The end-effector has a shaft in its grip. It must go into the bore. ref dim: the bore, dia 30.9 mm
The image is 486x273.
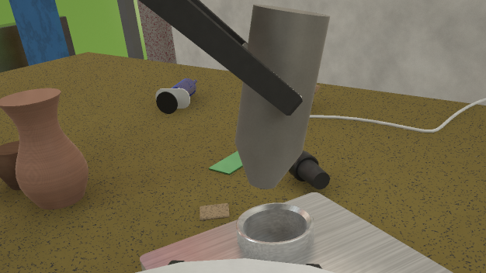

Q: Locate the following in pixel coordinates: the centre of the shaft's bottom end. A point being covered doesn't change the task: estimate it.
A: x=262, y=183
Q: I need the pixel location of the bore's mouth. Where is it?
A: x=274, y=221
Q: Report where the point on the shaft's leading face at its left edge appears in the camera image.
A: x=248, y=181
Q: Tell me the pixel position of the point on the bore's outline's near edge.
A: x=276, y=239
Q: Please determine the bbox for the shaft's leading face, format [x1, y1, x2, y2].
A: [248, 177, 275, 189]
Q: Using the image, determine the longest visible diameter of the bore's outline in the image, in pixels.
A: 64
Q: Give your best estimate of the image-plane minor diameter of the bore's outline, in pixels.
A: 34
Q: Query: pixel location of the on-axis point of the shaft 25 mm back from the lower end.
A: x=271, y=128
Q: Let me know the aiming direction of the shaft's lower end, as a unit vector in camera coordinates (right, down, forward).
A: [-0.14, 0.89, 0.43]
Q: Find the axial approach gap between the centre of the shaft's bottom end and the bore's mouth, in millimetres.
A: 24.6
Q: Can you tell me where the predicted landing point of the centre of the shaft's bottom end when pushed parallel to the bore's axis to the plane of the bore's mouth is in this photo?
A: x=265, y=230
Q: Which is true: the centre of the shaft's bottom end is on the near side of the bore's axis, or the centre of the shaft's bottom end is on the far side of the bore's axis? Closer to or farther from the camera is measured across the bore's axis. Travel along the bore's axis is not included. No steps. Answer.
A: Near side
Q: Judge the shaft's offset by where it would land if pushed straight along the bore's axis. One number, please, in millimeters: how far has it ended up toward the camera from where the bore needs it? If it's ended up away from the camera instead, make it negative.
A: +7.0 mm
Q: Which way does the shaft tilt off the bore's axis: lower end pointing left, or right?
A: Left
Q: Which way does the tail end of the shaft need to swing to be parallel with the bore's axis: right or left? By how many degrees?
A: 13° left
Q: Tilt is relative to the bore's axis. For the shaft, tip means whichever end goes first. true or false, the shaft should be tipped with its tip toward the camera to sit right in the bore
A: false
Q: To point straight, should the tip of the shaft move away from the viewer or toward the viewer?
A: away
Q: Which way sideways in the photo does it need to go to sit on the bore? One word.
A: right
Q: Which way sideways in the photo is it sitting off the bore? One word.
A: left
